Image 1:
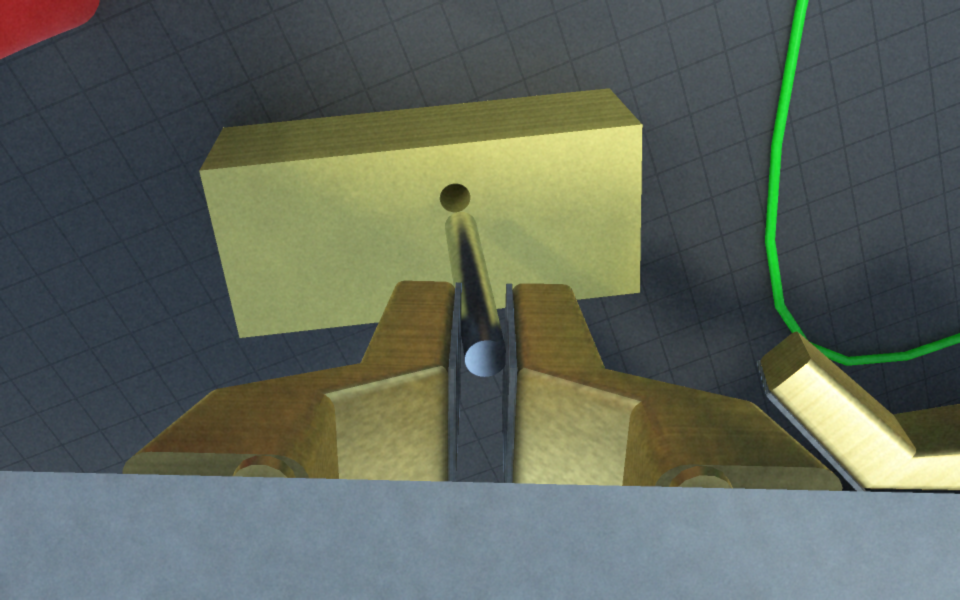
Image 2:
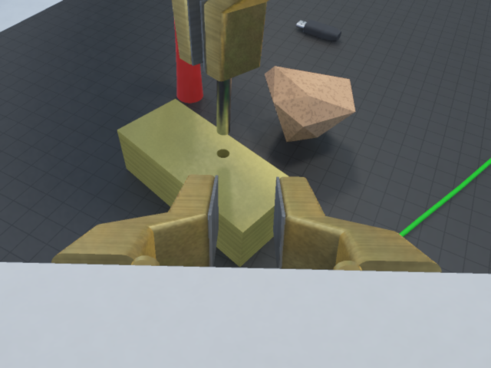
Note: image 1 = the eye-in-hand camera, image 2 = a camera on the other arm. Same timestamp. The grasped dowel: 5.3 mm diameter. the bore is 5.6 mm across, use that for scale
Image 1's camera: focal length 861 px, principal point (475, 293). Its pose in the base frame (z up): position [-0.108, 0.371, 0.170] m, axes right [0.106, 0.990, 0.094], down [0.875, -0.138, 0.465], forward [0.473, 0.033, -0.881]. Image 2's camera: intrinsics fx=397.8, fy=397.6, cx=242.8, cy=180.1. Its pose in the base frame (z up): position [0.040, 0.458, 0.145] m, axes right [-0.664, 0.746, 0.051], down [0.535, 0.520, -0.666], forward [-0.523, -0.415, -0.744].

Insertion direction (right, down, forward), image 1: [-0.09, -0.46, 0.88]
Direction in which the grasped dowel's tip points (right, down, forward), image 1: [-0.09, -0.47, 0.88]
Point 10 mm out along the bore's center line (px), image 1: (459, 219)
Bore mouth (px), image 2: (223, 153)

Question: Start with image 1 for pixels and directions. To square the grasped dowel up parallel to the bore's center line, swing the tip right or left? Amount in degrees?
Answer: 0°
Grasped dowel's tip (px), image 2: (223, 131)
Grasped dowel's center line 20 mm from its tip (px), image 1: (471, 280)
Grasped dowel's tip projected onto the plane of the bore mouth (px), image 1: (455, 198)
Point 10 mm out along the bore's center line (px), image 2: (223, 136)
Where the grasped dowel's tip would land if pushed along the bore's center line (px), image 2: (223, 153)

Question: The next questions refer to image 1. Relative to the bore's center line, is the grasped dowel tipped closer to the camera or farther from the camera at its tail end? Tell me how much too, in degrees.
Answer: 0°
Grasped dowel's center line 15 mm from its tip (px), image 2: (223, 100)
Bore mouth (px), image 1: (455, 198)
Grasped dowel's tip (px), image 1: (460, 226)

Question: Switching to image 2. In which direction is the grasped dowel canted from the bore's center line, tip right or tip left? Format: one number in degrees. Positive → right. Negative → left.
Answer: 0
